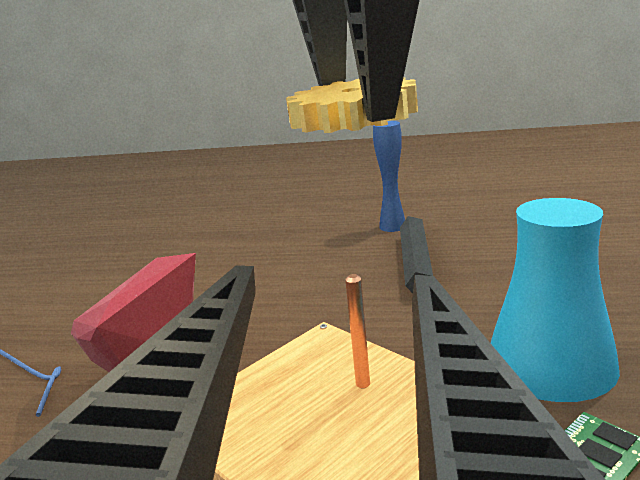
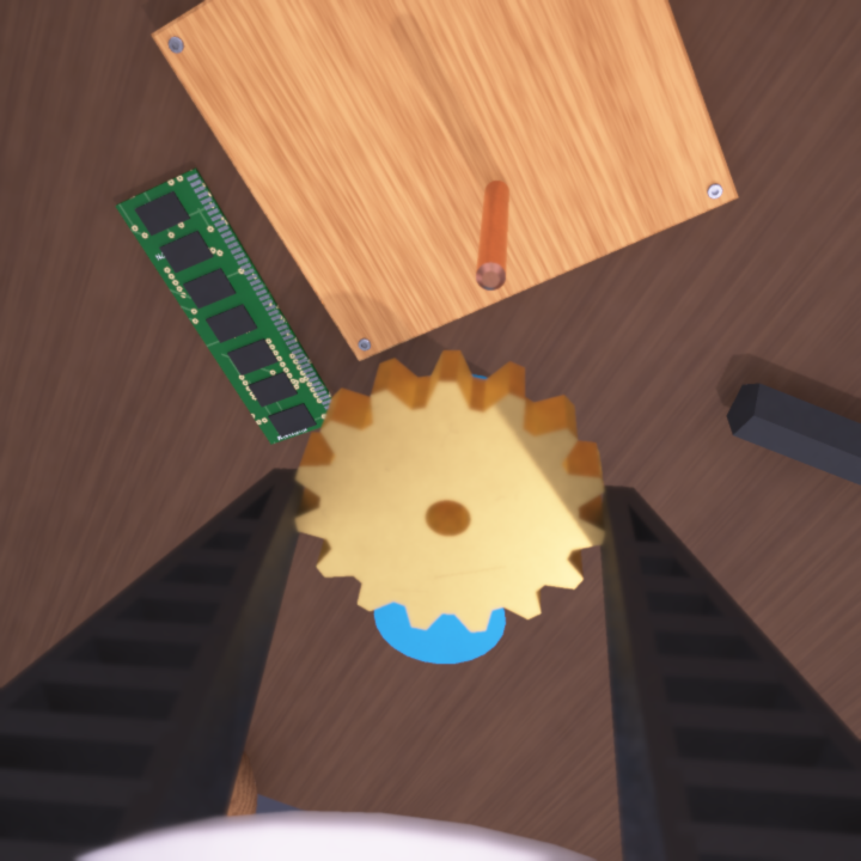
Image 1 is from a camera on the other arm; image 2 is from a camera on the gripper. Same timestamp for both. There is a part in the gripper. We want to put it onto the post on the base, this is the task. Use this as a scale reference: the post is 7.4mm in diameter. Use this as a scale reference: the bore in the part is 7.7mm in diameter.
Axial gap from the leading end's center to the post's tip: 73.6 mm
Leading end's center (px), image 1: [353, 115]
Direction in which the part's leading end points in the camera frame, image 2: [0.08, -0.53, 0.84]
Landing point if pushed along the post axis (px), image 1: [366, 277]
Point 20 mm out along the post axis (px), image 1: [349, 235]
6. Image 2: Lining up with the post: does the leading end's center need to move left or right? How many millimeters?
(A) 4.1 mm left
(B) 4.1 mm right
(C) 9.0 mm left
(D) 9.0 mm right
B
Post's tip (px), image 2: [490, 279]
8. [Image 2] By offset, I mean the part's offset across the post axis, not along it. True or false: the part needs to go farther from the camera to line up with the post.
False
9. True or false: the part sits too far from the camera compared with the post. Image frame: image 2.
True
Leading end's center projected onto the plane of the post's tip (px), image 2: [471, 298]
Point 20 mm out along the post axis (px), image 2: [487, 317]
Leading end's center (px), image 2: [452, 482]
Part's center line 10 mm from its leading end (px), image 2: [448, 516]
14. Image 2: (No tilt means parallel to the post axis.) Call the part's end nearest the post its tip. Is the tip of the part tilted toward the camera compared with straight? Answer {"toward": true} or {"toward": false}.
{"toward": false}
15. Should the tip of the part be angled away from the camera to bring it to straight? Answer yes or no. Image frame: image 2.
no
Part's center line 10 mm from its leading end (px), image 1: [350, 91]
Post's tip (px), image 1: [353, 276]
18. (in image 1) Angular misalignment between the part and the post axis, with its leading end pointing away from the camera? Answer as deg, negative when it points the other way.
1
